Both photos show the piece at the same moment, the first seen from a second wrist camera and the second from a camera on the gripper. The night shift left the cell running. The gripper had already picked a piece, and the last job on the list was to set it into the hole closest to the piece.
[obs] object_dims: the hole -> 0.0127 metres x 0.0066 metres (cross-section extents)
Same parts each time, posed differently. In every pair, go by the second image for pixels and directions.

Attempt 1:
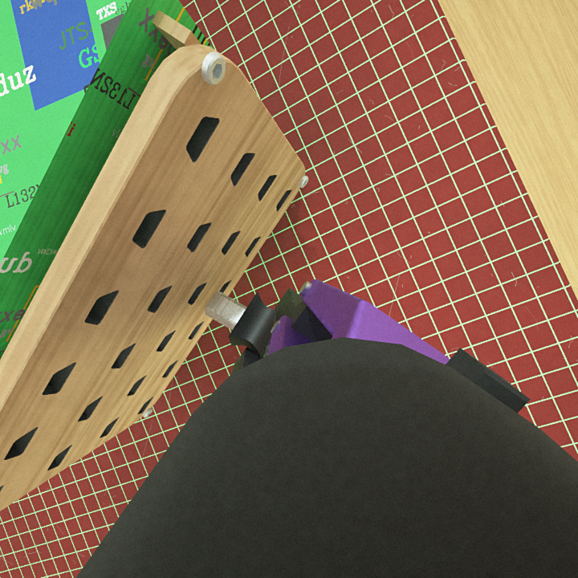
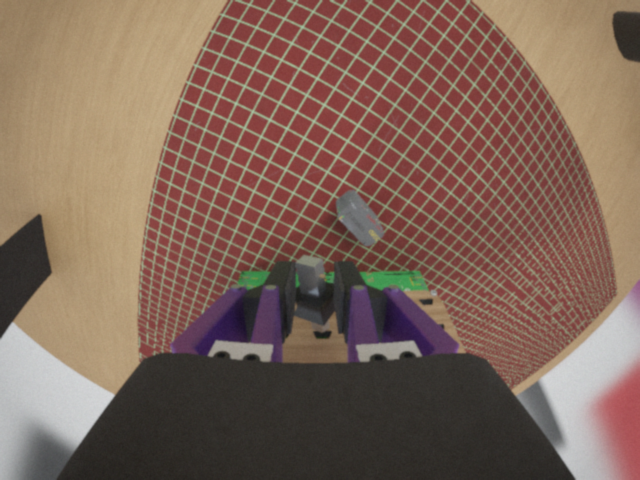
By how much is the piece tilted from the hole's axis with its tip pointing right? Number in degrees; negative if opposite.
7

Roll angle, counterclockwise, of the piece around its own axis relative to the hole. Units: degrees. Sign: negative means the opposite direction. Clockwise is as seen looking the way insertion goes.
-30

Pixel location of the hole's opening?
[322, 334]

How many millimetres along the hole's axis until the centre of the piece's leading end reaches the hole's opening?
7.6 mm

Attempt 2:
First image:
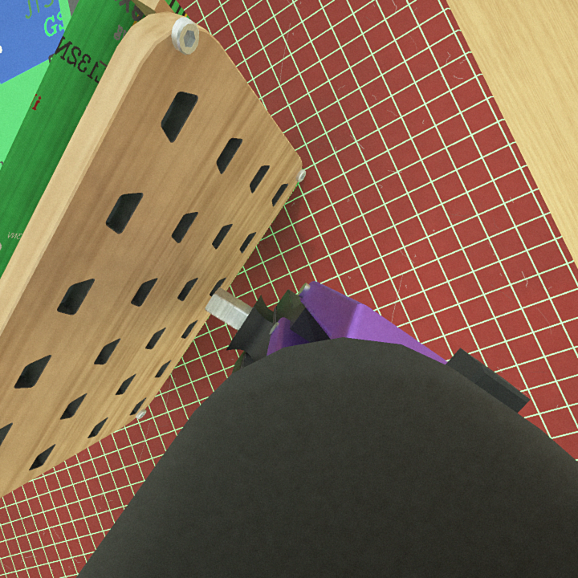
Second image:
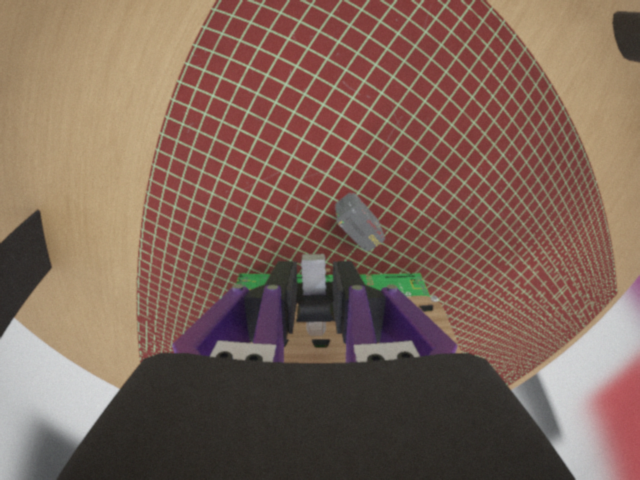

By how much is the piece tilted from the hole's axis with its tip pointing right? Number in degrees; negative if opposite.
3

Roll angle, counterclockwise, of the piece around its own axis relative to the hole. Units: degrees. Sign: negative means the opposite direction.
0

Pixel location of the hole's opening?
[321, 343]

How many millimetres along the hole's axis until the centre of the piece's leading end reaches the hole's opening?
11.5 mm

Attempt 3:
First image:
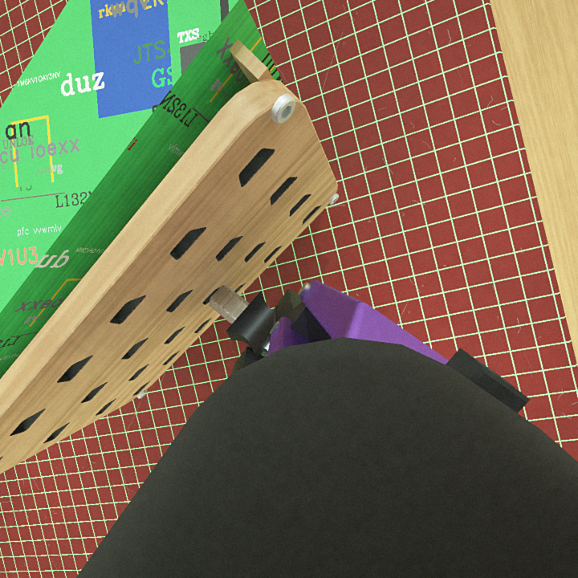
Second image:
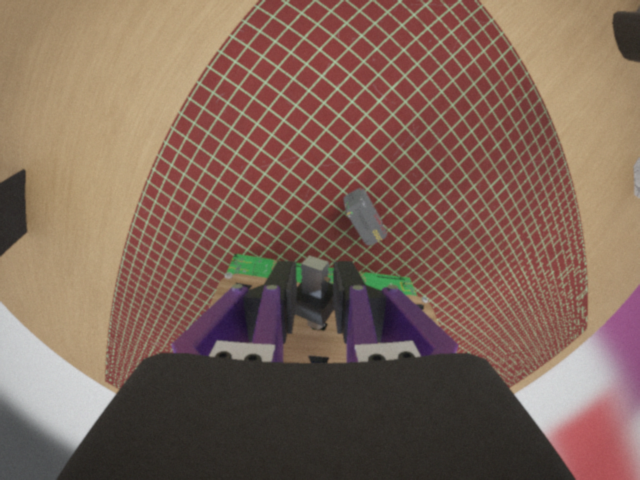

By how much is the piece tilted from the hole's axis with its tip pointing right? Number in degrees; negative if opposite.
10

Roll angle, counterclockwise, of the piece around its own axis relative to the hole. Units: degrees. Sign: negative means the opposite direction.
-28

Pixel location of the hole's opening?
[318, 326]

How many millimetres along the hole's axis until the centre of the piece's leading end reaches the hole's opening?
1.0 mm

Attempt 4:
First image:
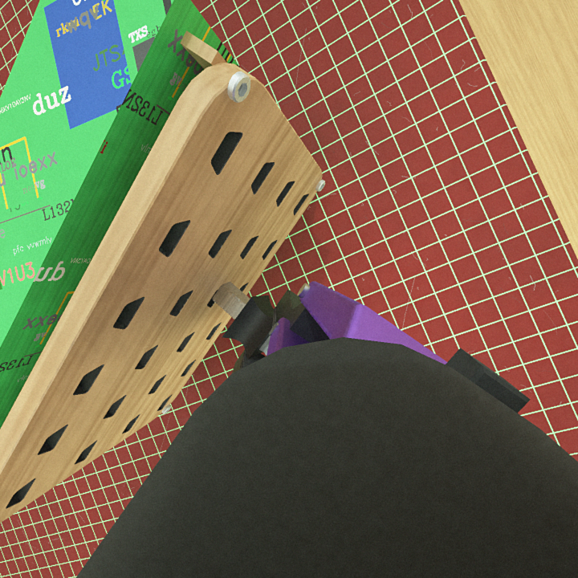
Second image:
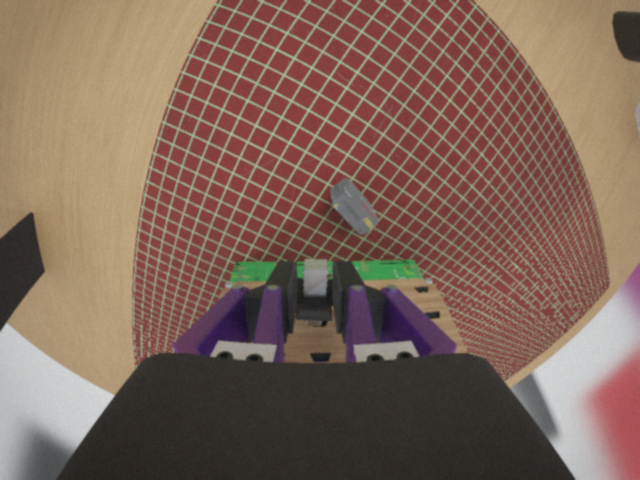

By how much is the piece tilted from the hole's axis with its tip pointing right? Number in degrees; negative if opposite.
-1

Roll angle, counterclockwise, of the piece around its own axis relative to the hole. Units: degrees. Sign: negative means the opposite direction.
-3

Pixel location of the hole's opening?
[318, 322]

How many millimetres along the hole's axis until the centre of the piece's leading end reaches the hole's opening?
0.3 mm
